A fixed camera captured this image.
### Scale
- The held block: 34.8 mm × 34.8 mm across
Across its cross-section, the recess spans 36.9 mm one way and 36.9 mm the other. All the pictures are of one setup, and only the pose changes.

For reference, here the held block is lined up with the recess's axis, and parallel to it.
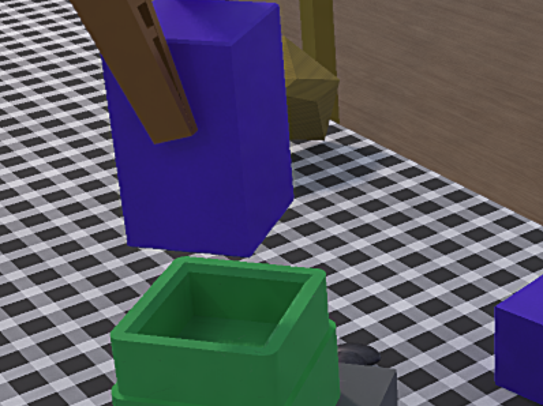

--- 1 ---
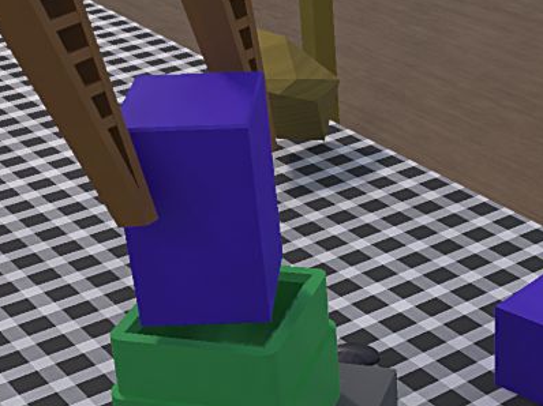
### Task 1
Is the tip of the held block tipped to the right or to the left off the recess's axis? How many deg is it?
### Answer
Right, 1°

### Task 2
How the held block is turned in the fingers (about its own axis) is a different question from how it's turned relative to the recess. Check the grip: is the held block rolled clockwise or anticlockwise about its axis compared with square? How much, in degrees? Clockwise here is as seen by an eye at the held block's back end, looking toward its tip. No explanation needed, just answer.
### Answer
Anticlockwise, 31°
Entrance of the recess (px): (222, 302)
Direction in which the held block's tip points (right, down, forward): [0.03, 0.88, 0.47]

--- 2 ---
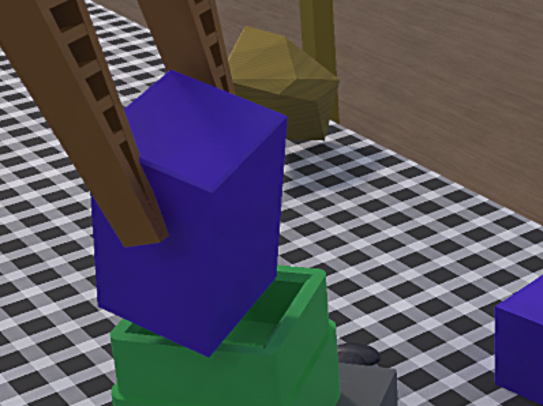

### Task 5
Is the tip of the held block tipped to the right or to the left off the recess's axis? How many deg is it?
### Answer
Left, 5°

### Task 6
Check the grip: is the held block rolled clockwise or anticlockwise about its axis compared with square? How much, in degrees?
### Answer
Clockwise, 2°
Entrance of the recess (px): (222, 302)
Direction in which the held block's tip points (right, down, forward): [-0.14, 0.76, 0.64]

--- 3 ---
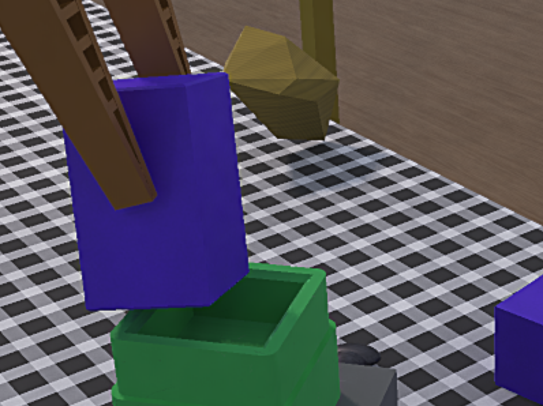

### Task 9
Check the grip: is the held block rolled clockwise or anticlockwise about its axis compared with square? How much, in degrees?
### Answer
Anticlockwise, 1°
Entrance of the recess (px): (222, 302)
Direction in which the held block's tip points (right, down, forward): [0.08, 0.98, 0.16]

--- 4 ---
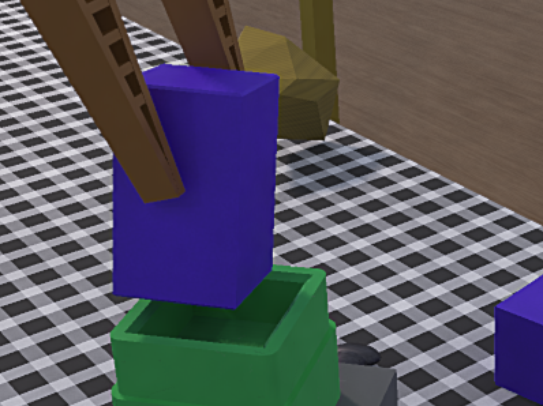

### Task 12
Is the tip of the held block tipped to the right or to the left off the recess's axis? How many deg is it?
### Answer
Left, 7°

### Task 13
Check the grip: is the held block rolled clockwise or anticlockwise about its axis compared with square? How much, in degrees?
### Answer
Anticlockwise, 10°
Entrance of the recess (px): (222, 302)
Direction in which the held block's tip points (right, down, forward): [-0.07, 0.97, 0.24]

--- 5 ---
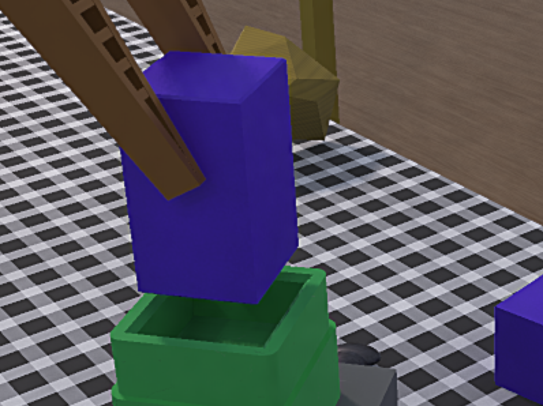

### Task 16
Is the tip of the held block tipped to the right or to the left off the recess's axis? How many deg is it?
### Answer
0°

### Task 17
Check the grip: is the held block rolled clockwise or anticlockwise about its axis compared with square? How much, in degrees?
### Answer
0°
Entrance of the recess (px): (222, 302)
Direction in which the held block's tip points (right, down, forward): [0.01, 0.91, 0.41]

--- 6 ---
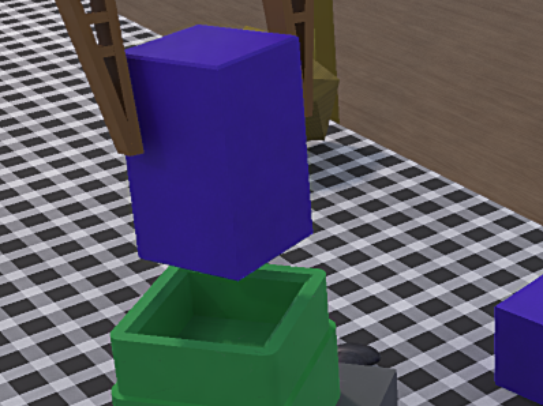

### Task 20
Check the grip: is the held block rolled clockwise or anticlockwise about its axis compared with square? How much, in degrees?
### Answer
Anticlockwise, 29°
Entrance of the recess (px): (222, 302)
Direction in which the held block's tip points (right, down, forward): [0.03, 0.94, 0.35]

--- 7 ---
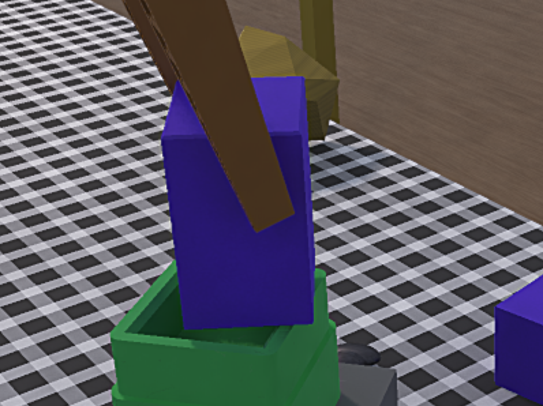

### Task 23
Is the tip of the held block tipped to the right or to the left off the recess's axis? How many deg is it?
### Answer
0°

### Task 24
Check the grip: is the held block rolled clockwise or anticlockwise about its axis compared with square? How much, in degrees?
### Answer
Clockwise, 20°
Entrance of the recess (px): (222, 302)
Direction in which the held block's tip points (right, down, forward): [0.00, 0.87, 0.48]
